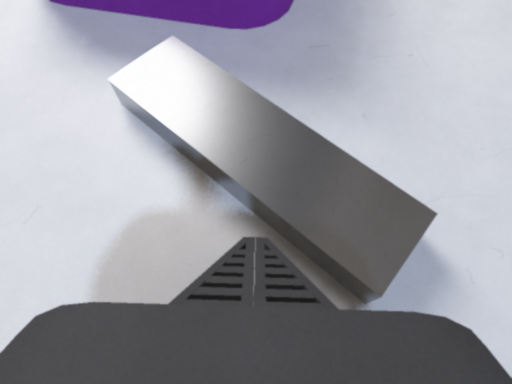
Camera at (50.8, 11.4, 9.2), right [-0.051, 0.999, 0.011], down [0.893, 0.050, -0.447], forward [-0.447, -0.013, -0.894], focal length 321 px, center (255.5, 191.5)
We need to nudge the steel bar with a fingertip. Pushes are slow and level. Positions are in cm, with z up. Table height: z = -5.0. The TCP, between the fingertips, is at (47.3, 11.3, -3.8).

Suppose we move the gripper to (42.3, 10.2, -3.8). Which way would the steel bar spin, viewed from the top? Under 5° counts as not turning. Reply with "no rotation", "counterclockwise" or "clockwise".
no rotation

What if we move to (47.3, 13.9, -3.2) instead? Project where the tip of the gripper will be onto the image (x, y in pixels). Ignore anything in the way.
(320, 254)
